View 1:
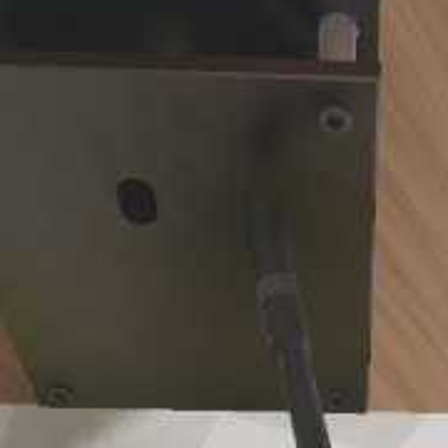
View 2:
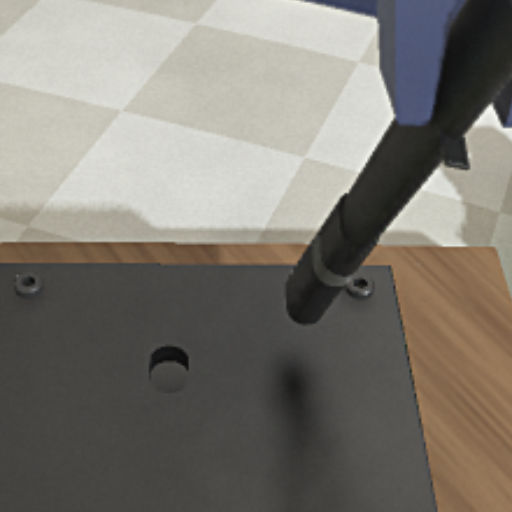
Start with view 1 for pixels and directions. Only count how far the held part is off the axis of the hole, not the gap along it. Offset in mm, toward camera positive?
9 mm

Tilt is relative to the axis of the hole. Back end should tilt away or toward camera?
toward

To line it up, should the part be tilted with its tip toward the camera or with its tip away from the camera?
Tilt it 13° with its tip away from the camera.

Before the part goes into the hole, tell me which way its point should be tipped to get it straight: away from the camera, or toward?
Away

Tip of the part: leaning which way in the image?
Left

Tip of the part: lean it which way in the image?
Right

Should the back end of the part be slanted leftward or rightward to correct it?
It should be slanted leftward.

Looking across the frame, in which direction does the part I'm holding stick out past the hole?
To the right.
